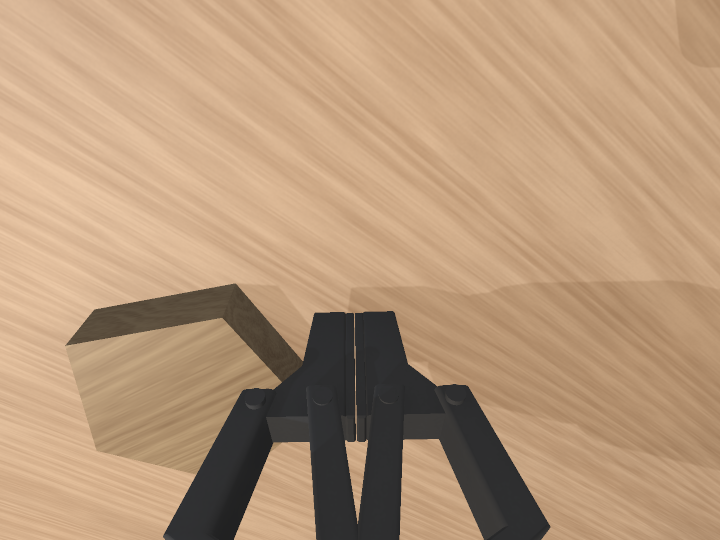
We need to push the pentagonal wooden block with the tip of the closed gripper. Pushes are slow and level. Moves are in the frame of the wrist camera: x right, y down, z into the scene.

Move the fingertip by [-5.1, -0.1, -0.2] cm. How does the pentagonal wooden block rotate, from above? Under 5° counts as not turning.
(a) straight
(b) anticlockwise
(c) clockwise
b
